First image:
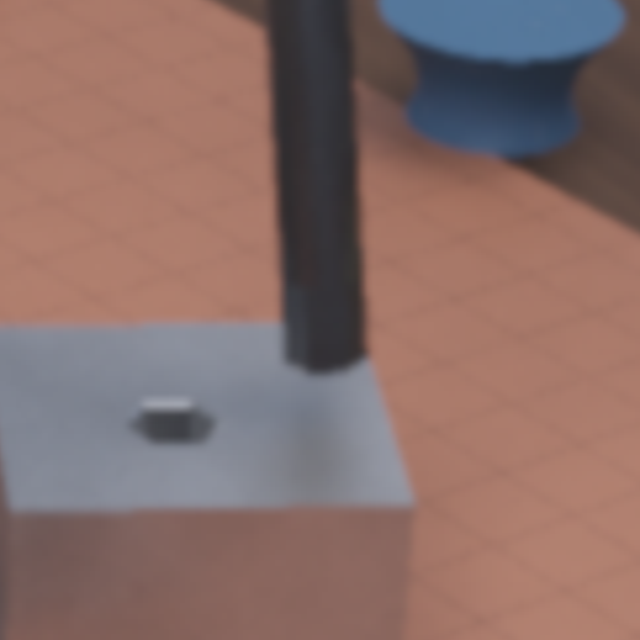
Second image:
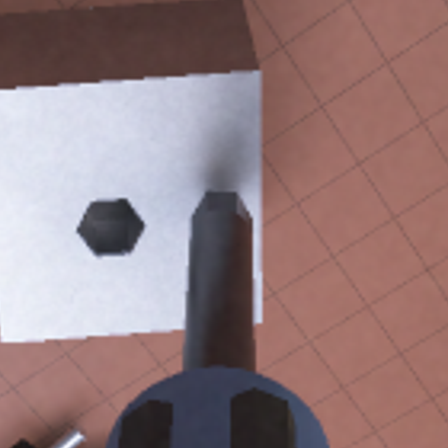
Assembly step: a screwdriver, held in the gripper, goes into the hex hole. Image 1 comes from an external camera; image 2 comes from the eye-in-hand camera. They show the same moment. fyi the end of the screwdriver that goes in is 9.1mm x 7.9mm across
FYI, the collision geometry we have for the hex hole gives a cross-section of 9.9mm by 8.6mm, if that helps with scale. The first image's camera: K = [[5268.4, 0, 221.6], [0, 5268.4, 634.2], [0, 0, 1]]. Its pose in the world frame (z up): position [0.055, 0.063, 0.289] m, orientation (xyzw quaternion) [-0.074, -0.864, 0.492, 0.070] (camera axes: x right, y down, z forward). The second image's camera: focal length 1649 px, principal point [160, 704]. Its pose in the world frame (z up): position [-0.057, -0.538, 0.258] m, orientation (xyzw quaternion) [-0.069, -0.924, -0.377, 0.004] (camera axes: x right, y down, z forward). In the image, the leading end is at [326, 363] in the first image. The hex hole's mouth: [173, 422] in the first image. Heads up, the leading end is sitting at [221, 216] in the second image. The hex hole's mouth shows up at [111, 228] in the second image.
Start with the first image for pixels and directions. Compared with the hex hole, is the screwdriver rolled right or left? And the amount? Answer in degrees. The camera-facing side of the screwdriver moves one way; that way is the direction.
3° left
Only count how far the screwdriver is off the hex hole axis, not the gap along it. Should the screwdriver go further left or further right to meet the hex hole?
left
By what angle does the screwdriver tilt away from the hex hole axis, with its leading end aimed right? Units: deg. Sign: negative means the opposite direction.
6
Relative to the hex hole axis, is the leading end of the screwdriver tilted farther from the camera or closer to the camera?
closer
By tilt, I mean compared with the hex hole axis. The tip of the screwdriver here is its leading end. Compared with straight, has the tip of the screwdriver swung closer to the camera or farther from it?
closer
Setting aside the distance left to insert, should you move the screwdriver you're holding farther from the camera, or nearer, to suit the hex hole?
Nearer
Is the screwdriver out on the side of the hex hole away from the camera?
Yes
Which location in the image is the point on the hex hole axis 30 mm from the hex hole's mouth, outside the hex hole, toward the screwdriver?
[186, 163]
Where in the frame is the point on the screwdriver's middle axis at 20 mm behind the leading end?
[317, 183]
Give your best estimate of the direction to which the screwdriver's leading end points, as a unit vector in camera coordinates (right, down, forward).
[0.06, 0.92, 0.38]
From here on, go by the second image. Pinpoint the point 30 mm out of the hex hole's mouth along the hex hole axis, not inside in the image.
[119, 333]
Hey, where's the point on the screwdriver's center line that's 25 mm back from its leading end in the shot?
[220, 279]
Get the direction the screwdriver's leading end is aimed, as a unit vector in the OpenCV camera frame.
[0.04, -0.59, 0.81]
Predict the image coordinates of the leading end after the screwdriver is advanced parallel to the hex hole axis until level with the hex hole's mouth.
[218, 200]
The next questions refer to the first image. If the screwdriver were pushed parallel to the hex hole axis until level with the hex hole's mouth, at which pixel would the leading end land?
[324, 405]
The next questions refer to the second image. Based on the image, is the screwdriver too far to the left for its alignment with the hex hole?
No
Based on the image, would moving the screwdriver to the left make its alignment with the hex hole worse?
No
